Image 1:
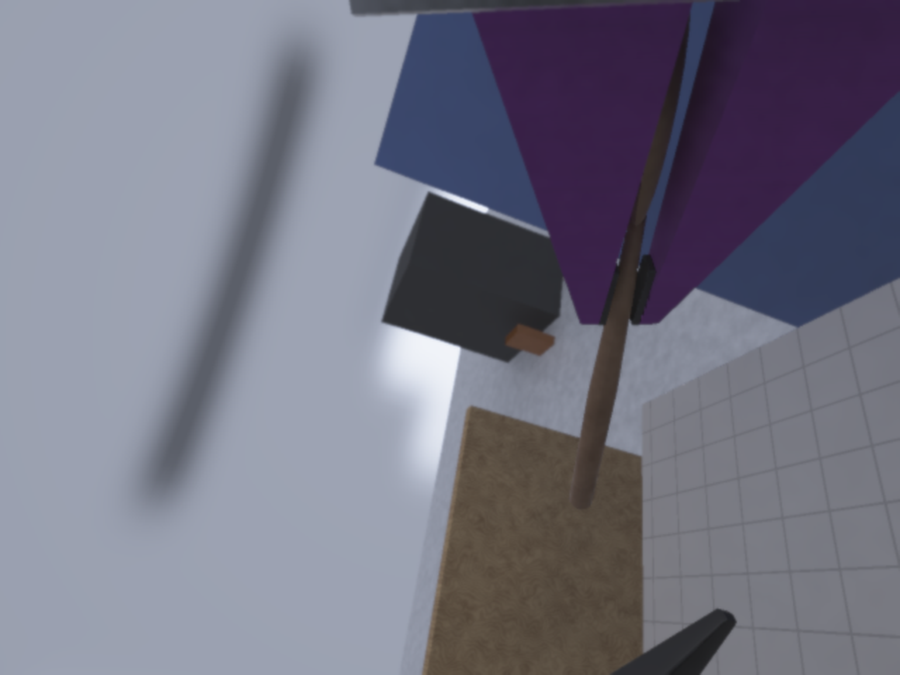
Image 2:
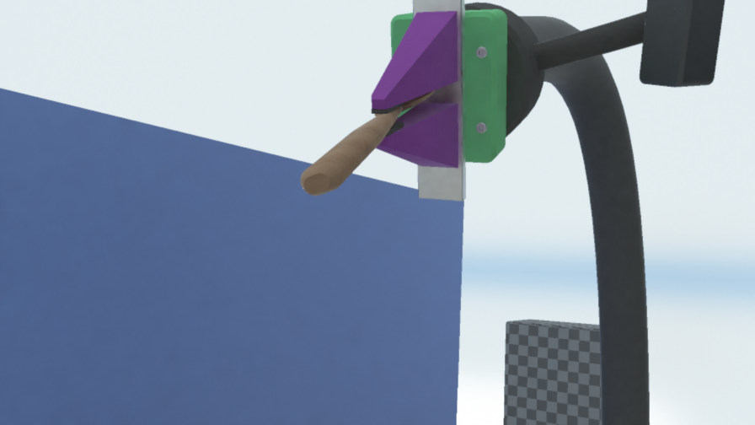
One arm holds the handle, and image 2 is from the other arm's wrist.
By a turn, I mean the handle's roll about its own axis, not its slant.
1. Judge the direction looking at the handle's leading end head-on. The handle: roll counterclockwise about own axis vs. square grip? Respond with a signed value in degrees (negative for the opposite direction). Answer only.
20.7
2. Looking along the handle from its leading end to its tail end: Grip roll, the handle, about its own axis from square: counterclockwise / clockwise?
counterclockwise
